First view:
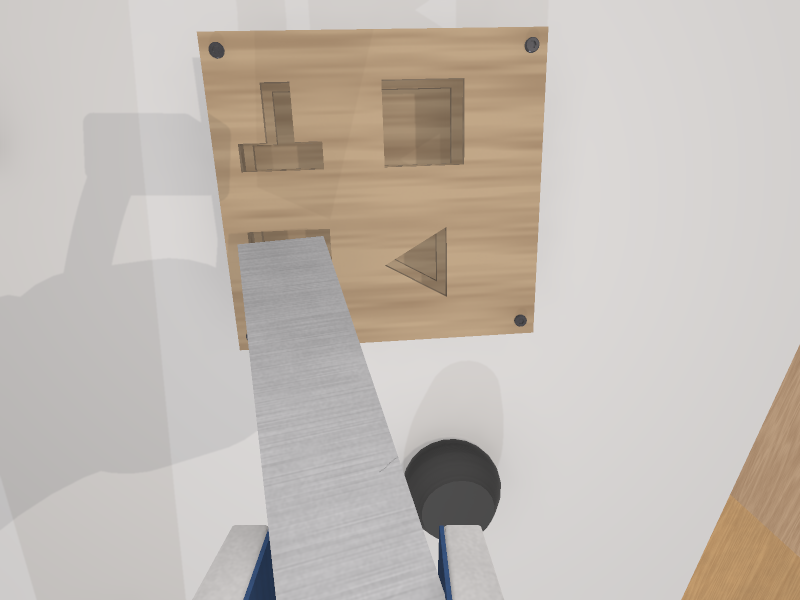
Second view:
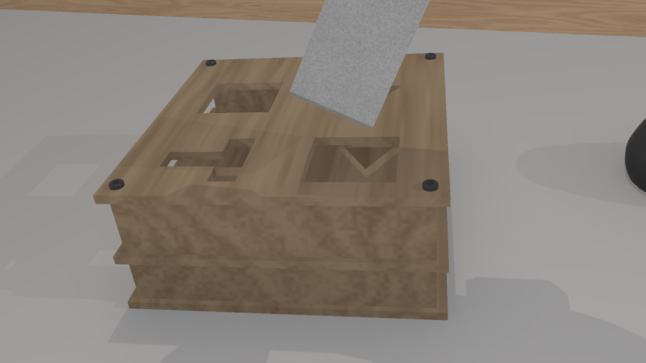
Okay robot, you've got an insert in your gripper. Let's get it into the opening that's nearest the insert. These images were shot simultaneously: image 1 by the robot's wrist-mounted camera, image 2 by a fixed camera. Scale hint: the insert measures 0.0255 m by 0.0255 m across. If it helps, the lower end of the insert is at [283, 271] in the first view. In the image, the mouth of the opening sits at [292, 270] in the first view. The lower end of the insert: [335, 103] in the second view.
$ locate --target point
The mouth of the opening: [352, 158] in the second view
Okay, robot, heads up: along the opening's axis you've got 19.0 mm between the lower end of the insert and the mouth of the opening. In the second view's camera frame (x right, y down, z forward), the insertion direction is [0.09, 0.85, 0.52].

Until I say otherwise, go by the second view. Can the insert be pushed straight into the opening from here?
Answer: Not yet. Tilt the insert's rear end 27° left and 9° towards the camera, pivoting on its tip. Shift the insert 4.0 mm right. Then slide it straight in.
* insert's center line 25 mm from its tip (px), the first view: [295, 324]
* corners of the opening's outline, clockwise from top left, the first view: [247, 232], [329, 228], [335, 305], [256, 310]
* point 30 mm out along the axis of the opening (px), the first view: [280, 292]
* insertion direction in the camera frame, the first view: [-0.08, -0.28, 0.96]
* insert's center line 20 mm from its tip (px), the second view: [361, 41]
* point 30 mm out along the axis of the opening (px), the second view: [346, 68]
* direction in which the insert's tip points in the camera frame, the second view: [-0.37, 0.86, 0.35]
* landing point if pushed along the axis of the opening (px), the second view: [339, 158]
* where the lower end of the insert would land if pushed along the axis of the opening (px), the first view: [291, 259]
